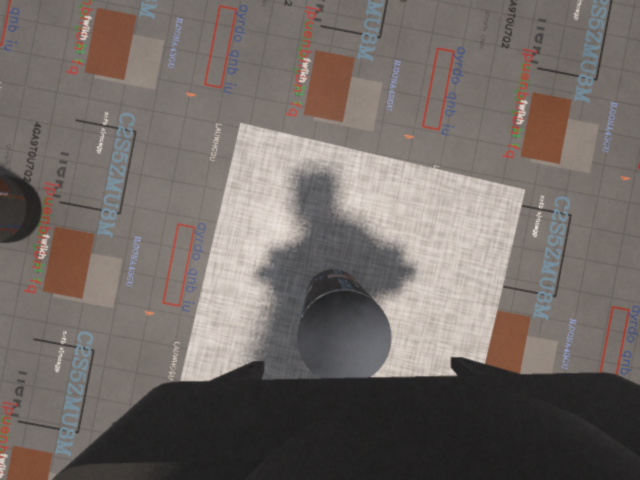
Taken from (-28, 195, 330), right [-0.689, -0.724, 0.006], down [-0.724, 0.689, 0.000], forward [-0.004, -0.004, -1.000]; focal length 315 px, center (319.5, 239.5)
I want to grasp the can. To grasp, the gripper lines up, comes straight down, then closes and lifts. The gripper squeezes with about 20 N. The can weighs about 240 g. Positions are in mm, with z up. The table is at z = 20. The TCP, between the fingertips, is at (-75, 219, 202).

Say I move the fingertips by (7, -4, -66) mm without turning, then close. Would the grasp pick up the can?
Yes.

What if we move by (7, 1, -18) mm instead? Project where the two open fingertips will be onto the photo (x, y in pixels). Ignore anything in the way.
(259, 341) and (423, 337)

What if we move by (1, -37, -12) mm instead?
(326, 296) and (496, 293)
